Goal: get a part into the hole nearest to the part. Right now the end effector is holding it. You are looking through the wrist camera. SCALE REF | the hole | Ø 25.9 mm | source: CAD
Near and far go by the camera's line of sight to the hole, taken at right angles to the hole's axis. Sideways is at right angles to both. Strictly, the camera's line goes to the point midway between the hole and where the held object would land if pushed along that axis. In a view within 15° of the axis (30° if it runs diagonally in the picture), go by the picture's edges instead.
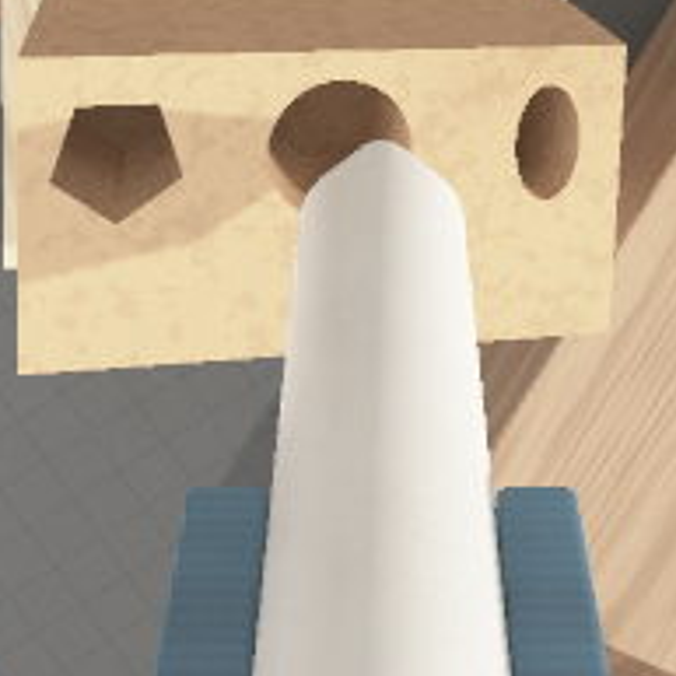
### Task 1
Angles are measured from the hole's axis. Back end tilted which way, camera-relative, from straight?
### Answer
Away from the camera.

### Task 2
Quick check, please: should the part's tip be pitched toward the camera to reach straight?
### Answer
No

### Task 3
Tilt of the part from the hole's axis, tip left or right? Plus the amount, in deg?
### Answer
right, 15°

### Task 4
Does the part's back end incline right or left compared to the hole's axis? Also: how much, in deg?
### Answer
left, 15°

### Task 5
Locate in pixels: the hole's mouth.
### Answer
(340, 150)

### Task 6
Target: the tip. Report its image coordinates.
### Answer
(381, 164)

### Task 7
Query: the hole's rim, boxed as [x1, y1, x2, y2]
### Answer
[267, 80, 411, 219]

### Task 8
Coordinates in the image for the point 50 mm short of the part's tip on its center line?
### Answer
(381, 405)

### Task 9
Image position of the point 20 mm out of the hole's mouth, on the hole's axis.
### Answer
(358, 198)

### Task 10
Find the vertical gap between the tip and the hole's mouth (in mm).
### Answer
11 mm

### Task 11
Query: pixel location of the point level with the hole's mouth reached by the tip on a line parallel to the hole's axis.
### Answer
(370, 139)
